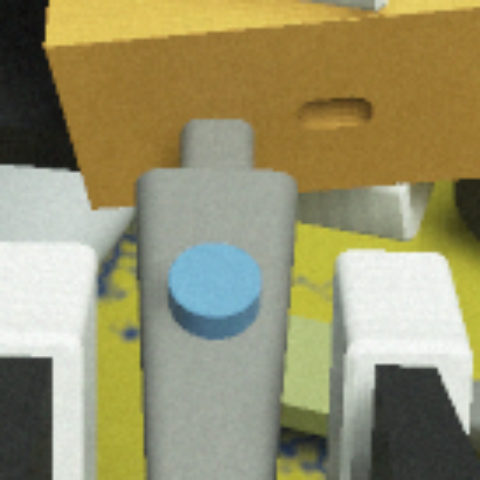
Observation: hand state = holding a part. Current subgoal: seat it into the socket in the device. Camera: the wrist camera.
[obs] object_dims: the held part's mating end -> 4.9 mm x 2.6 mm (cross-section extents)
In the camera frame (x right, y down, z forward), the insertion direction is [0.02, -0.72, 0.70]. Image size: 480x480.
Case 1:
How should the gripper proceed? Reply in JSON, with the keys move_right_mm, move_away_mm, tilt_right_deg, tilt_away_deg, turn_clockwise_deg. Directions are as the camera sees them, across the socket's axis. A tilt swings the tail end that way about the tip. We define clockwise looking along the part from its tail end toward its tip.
{"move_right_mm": 7.9, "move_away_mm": -1.6, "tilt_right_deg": 0, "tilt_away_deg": 0, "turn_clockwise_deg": -9}
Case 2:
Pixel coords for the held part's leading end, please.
[217, 130]
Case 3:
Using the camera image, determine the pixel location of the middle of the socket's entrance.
[335, 113]
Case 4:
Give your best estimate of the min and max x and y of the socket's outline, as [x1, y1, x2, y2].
[296, 97, 373, 128]
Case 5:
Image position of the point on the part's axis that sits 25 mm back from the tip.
[211, 442]
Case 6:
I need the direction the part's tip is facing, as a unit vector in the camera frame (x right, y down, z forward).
[0.02, -0.72, 0.70]
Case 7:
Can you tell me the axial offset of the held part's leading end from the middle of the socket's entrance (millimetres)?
0.2 mm
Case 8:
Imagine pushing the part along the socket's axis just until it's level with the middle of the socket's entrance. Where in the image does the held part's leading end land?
[217, 129]
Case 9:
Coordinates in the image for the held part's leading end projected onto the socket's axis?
[335, 114]
